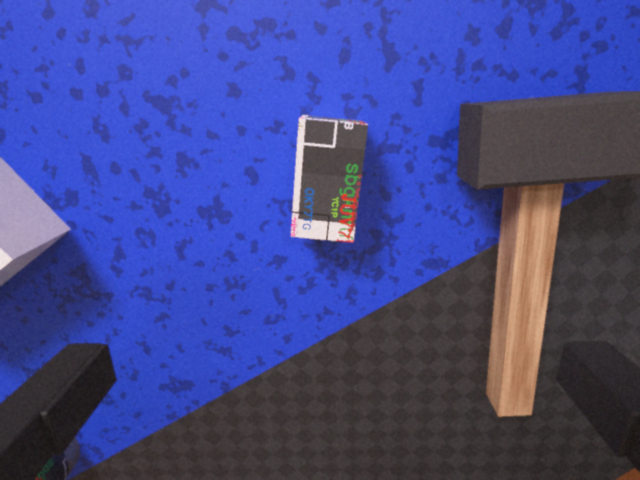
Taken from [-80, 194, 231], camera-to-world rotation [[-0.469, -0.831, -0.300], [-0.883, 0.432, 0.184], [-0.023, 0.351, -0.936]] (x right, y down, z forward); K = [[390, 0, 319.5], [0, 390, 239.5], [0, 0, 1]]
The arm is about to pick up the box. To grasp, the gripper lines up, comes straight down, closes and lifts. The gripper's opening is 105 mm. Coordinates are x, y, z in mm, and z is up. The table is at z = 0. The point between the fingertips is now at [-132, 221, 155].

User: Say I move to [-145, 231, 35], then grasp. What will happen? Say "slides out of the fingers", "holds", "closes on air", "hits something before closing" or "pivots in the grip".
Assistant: closes on air

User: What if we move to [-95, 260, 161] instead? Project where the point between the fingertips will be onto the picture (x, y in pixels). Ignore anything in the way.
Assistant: [86, 318]

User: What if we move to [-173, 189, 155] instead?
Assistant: [520, 431]

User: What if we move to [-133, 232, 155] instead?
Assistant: [293, 381]
